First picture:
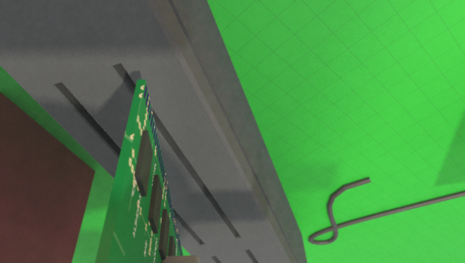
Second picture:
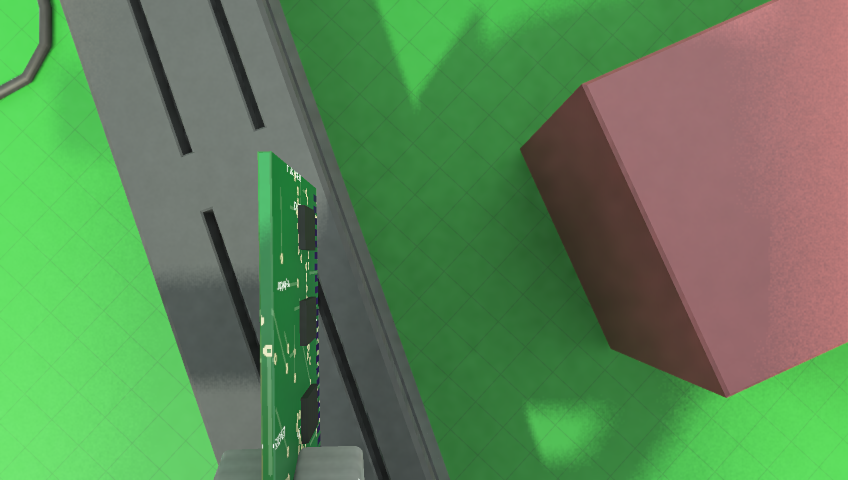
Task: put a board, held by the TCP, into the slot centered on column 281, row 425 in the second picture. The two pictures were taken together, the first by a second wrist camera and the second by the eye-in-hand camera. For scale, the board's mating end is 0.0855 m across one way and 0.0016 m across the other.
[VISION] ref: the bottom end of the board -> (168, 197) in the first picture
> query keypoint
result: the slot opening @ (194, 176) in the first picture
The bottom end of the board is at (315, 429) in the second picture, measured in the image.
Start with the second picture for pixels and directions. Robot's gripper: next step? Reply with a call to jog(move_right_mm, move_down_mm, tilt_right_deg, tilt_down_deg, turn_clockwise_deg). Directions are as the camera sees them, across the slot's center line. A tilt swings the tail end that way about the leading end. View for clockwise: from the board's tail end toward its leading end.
jog(-7.4, 1.0, -1, 0, -19)
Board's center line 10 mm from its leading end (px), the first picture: (164, 229)
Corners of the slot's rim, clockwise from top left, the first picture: (116, 73), (124, 70), (239, 235), (234, 236)
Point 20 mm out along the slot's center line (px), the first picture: (192, 239)
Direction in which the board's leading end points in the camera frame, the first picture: [-0.04, -0.73, 0.68]
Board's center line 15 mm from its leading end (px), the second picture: (302, 456)
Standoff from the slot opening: 6.5 mm
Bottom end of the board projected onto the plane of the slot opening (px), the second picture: (321, 420)
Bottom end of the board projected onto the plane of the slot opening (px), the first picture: (169, 179)
